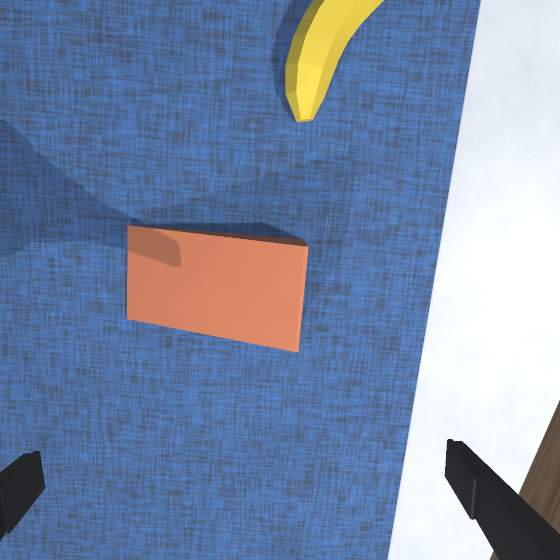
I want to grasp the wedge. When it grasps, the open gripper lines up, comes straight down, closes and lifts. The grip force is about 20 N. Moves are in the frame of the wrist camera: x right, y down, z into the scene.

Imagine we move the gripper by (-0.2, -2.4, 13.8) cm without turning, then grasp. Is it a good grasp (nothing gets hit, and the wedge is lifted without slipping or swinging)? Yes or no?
No

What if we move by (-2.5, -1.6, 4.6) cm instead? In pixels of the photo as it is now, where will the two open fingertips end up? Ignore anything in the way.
(48, 369) and (330, 361)

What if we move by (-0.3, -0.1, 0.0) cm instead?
(32, 466) and (434, 455)

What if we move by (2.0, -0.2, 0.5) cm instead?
(127, 452) and (509, 441)
